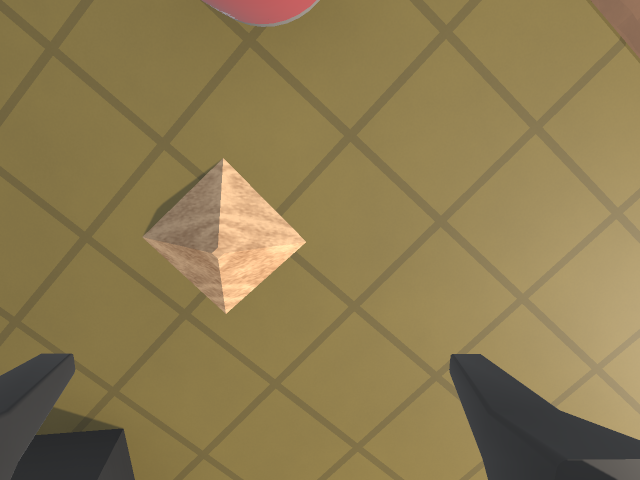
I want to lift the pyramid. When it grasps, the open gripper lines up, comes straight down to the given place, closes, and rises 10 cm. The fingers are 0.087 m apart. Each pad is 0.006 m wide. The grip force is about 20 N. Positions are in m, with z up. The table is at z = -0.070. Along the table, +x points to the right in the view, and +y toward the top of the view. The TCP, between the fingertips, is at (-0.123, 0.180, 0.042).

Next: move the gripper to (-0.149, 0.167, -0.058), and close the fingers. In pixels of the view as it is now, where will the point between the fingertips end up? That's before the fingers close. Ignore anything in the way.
(219, 264)

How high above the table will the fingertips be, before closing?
0.012 m

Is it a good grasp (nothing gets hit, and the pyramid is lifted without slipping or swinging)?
No
